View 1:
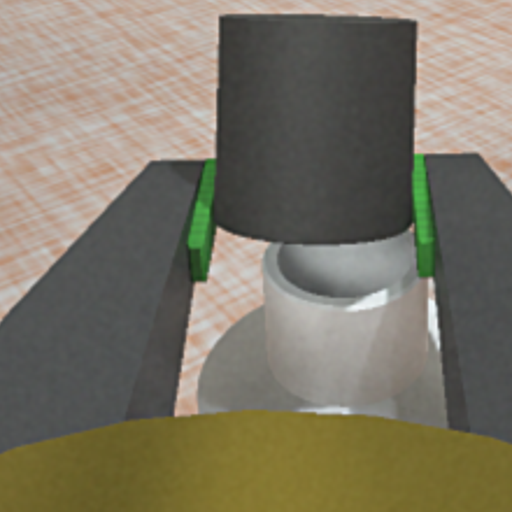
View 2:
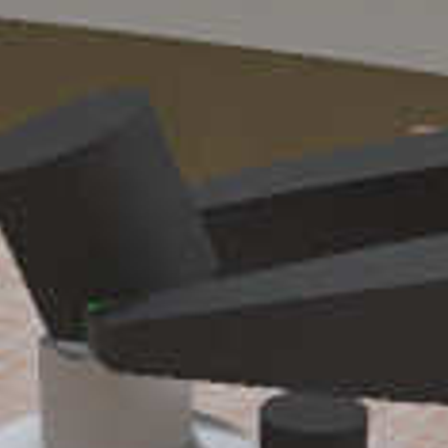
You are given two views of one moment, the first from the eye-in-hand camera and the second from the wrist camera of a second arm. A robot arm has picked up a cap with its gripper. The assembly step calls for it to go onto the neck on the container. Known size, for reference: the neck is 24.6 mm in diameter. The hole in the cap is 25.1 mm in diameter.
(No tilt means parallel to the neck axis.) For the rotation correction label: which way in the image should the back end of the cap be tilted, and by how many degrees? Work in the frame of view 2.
Right, 20.4°
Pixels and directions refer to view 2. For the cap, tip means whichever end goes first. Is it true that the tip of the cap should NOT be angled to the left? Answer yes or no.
no
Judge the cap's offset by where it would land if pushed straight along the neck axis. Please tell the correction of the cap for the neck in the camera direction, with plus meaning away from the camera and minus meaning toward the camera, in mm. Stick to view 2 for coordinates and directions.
+3.8 mm
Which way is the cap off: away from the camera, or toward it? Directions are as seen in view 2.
toward
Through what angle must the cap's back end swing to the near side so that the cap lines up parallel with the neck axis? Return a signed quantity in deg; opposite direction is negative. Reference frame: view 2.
-2.2
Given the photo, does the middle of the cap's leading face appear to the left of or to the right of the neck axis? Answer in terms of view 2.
right
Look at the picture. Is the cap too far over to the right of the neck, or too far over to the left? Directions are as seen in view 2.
right
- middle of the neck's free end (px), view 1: (344, 255)
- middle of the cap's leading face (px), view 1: (313, 221)
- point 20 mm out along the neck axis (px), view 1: (341, 136)
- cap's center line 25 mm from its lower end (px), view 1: (317, 48)
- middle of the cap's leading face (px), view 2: (132, 297)
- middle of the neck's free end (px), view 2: (114, 332)
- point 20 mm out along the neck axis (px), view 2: (111, 212)
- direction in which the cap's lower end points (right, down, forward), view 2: [0.39, 0.84, 0.39]
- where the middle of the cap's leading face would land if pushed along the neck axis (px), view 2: (133, 340)
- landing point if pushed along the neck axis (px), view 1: (314, 263)
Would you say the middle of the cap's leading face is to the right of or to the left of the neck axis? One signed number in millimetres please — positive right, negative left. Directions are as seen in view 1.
-4.4
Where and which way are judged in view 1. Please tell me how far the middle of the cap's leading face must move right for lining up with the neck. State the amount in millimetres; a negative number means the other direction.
4.4
